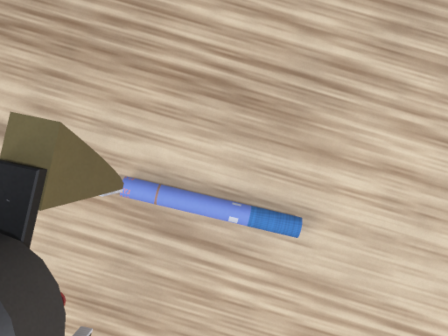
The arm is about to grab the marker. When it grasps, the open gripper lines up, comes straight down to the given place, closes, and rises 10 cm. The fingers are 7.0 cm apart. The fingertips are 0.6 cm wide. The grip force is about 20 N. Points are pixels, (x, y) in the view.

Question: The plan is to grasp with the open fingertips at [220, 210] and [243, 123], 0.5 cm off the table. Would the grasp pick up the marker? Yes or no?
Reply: No
